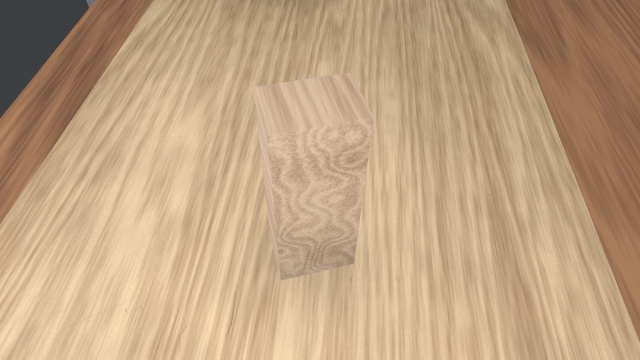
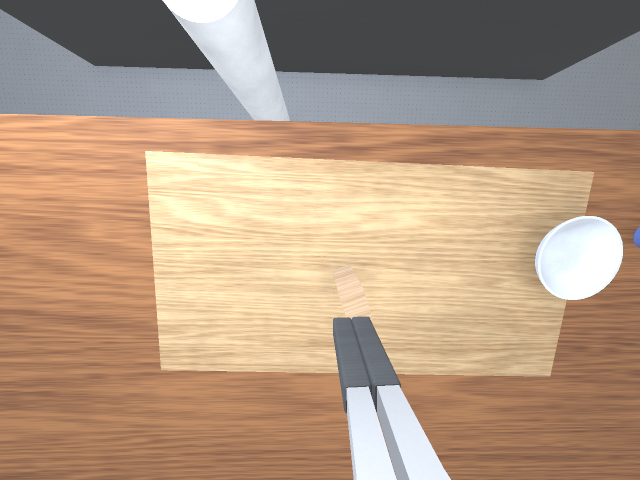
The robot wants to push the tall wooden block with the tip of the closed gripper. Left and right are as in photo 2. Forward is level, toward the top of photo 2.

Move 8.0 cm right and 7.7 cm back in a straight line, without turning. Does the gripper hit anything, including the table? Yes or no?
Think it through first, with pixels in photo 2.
Path of the gripper's tip: (351, 326) to (514, 473)
Height above the table: 21.2 cm to 21.2 cm
Nothing is in the way.
Answer: No
